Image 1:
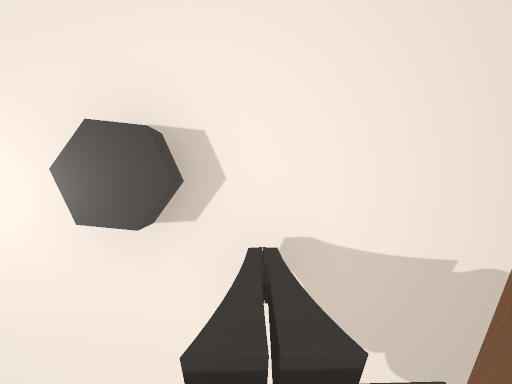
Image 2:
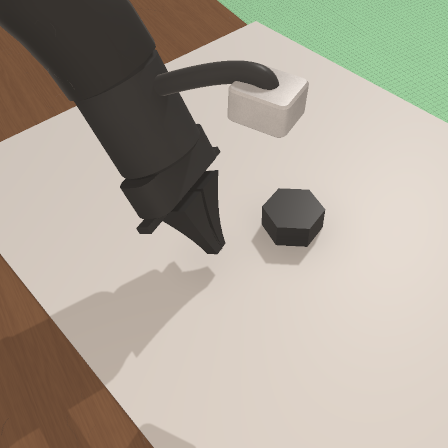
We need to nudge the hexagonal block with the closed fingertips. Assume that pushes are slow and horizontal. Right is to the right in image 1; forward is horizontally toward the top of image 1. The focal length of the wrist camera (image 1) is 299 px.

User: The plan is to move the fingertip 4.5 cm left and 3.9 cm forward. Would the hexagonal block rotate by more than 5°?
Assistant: Yes.

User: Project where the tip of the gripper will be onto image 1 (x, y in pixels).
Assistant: (164, 171)
